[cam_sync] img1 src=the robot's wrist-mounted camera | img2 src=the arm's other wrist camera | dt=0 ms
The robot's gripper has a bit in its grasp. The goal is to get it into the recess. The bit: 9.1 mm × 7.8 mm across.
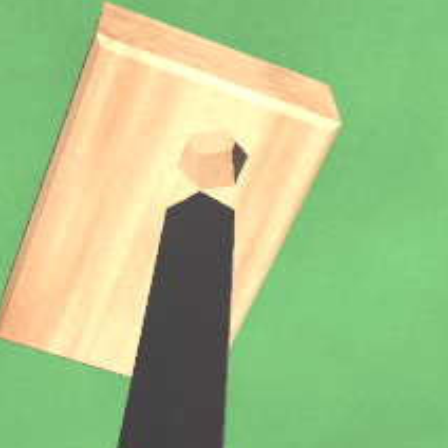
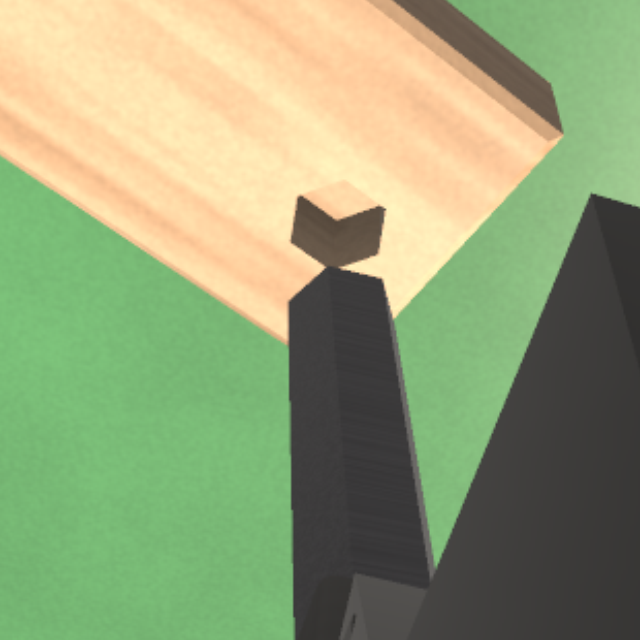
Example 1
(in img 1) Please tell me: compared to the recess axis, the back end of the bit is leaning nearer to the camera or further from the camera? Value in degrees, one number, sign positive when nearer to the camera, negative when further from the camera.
5

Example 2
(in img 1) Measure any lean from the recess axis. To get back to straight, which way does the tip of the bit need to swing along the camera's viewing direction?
Toward the camera

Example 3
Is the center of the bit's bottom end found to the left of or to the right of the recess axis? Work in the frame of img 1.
Left

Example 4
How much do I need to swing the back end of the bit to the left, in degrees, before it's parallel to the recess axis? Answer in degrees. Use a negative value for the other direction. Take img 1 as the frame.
-3

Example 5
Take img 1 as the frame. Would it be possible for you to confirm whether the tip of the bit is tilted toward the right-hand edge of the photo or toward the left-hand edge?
It is tilted toward the right-hand edge.

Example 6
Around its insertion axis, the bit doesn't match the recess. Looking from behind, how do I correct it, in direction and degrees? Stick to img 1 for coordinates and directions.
Clockwise by 22°

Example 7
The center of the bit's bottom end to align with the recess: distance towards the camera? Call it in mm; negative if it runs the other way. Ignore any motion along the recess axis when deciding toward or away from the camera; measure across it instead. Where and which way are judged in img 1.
-1

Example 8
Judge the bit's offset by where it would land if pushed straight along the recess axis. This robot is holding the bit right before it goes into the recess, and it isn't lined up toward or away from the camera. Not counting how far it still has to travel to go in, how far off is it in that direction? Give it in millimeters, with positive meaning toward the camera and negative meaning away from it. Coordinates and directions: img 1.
+1 mm

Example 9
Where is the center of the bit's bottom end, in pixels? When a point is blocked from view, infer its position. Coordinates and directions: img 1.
[200, 224]

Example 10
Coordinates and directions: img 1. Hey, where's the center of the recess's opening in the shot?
[212, 160]

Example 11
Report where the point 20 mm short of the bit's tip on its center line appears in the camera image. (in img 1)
[189, 315]

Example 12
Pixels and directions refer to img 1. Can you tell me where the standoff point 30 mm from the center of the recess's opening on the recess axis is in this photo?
[216, 288]

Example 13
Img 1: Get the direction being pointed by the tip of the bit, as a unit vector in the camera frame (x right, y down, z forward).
[0.04, -0.40, 0.92]

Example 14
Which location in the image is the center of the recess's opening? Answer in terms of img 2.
[337, 225]

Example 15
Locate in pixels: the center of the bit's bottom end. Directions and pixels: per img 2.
[341, 310]

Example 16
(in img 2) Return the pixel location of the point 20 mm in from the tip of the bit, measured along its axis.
[354, 448]

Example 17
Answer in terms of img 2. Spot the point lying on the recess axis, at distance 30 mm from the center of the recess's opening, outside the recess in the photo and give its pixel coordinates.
[317, 406]

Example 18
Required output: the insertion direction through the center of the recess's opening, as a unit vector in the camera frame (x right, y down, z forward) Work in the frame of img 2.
[-0.02, -0.47, 0.88]

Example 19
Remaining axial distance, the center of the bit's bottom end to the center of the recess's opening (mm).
18 mm

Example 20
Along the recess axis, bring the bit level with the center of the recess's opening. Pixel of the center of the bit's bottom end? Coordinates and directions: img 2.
[350, 213]

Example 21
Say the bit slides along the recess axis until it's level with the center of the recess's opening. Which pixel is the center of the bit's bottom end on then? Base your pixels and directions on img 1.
[200, 155]
